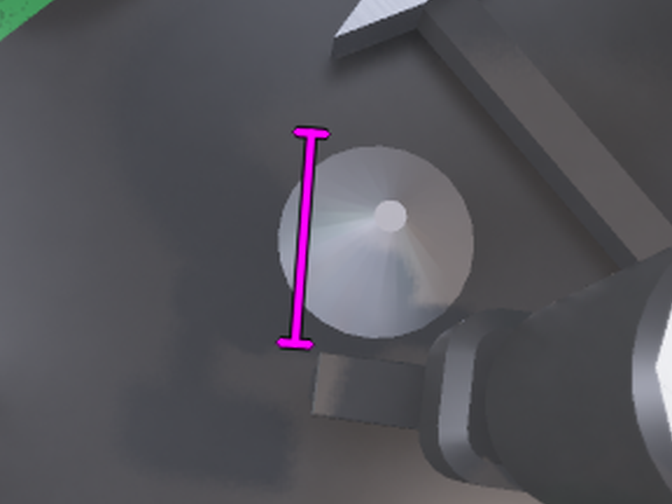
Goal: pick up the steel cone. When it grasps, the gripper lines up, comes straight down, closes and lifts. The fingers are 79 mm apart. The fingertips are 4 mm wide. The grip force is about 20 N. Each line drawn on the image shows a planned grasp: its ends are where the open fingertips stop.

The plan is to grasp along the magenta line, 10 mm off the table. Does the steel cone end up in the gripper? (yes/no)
no
